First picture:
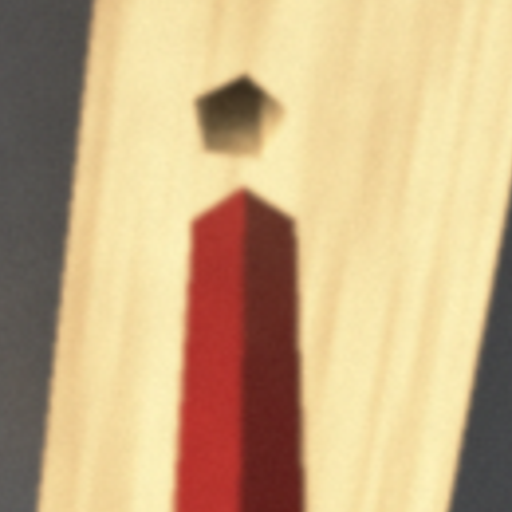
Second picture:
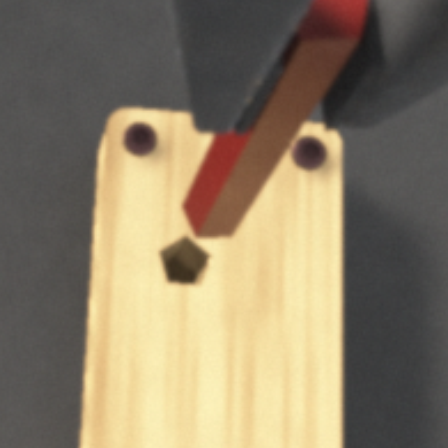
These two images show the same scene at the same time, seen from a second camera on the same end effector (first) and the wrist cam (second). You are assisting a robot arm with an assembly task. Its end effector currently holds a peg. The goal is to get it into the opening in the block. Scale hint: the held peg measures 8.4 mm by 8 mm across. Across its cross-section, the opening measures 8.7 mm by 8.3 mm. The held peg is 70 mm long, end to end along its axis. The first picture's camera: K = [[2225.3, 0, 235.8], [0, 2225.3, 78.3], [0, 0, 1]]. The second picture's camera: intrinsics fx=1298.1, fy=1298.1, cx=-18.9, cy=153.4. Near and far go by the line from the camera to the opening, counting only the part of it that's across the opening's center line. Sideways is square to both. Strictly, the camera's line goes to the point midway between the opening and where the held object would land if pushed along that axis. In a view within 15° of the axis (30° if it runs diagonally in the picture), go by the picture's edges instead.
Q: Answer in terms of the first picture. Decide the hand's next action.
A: Turn the peg 7.3° clockwise, as seen from its back end. Move the peg 1.0 mm away from the viewer. Then push it straight in.
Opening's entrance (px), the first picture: (239, 119)
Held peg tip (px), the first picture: (243, 235)
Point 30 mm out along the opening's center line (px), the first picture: (241, 279)
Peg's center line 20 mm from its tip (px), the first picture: (241, 363)
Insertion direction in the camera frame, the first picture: [-0.01, -0.39, 0.92]
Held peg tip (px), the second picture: (211, 214)
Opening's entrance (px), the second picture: (185, 262)
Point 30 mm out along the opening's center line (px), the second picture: (217, 210)
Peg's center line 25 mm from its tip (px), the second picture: (241, 158)
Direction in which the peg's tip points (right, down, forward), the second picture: [0.02, 0.32, 0.95]
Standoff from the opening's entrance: 24.6 mm
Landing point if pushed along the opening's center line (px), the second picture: (185, 255)
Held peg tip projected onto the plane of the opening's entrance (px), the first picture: (241, 108)
